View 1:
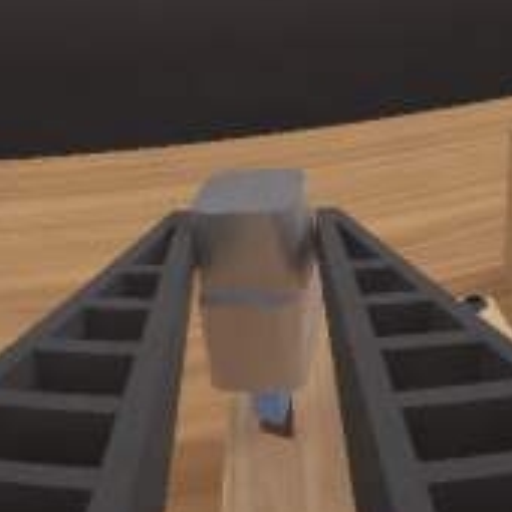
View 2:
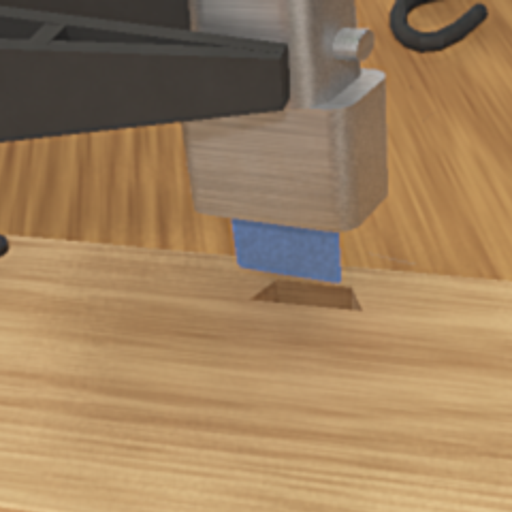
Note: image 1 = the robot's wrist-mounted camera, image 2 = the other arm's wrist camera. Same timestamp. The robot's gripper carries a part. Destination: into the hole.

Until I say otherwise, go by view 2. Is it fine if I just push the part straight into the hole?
Not yet. Tilt the part's rear end 6.2° toward the camera, pivoting on its lower end. Roll it 11.9° counterclockwise, as seen from its rear end. Move the part 2 mm right and 1 mm toward the camera. Then push it straight in.
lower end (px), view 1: (276, 397)
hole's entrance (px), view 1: (276, 412)
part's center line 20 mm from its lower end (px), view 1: (264, 306)
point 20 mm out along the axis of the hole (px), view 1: (275, 321)
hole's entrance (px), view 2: (309, 294)
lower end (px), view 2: (296, 267)
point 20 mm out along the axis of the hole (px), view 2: (303, 177)
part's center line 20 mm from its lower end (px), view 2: (285, 139)
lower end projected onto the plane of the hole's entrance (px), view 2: (298, 293)
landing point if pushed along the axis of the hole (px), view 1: (276, 418)

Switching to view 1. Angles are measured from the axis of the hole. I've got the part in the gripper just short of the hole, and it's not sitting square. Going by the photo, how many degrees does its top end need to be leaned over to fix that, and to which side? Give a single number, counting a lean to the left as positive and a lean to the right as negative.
-5.5°

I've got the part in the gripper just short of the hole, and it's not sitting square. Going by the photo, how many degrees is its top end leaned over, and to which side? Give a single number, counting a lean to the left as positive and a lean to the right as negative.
5.5°
